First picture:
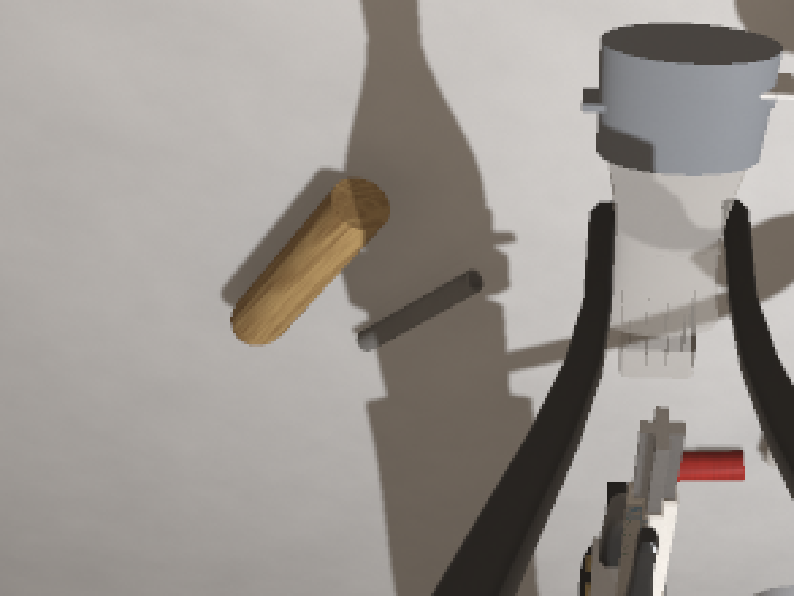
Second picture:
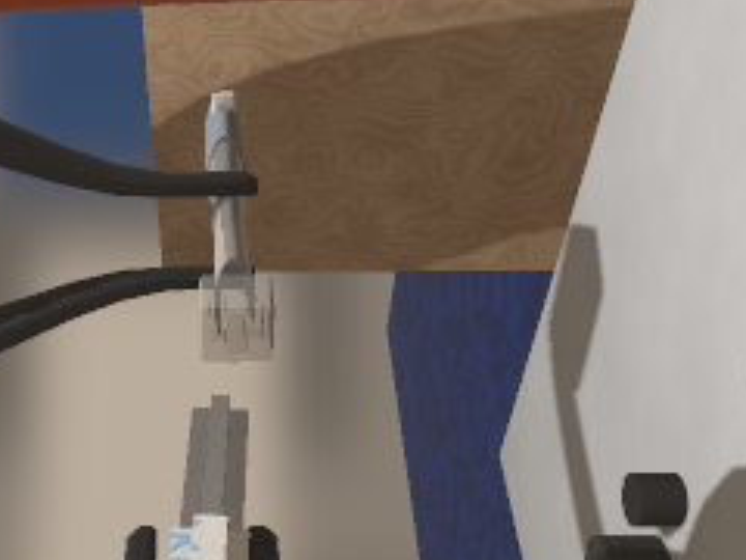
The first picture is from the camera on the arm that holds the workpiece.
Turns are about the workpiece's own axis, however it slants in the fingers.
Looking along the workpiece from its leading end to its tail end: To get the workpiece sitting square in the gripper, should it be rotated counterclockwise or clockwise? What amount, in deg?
Clockwise, 0.2°
